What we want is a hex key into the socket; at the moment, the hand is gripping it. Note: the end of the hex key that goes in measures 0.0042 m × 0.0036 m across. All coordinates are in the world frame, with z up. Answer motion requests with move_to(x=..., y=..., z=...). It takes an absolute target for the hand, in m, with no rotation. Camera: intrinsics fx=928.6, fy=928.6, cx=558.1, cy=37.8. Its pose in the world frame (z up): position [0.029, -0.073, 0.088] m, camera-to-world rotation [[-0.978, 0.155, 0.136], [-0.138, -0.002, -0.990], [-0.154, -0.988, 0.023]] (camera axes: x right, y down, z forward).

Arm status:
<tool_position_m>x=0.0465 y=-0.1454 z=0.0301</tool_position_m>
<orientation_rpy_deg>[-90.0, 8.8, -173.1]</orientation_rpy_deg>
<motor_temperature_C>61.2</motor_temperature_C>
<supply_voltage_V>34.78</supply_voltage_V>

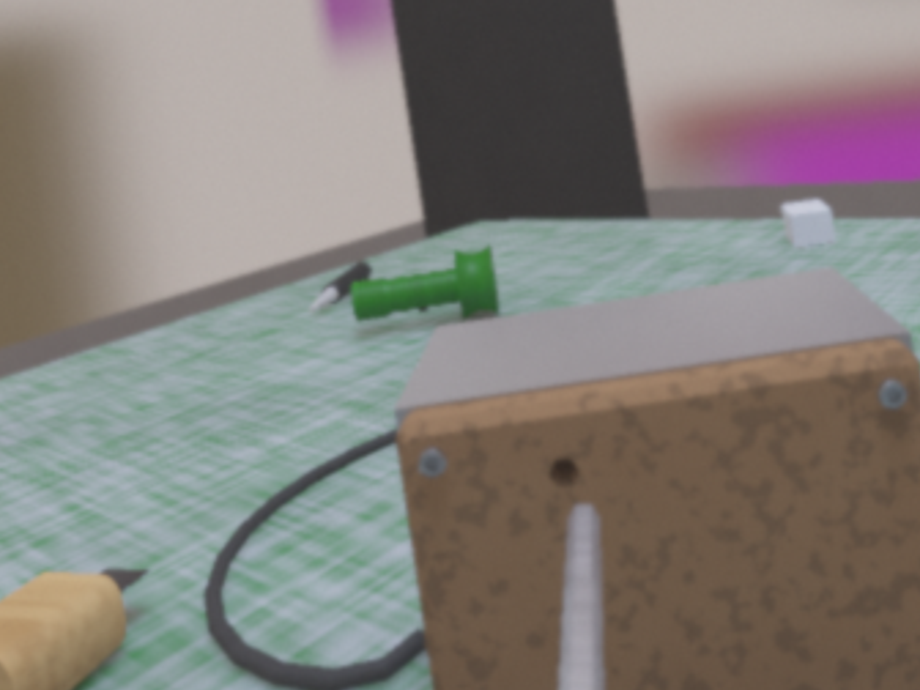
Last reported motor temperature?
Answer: 61.2 C
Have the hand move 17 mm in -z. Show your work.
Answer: Now at x=0.0465 y=-0.1454 z=0.0301
Move by x=0.0000 y=0.0000 z=-0.0170
x: 0.0465 + 0.0000 = 0.0465
y: -0.1454 + 0.0000 = -0.1454
z: 0.0301 - 0.0170 = 0.0131
Answer: move_to(x=0.0465, y=-0.1454, z=0.0131)
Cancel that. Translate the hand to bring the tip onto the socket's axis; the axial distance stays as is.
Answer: move_to(x=0.0490, y=-0.1451, z=0.0320)
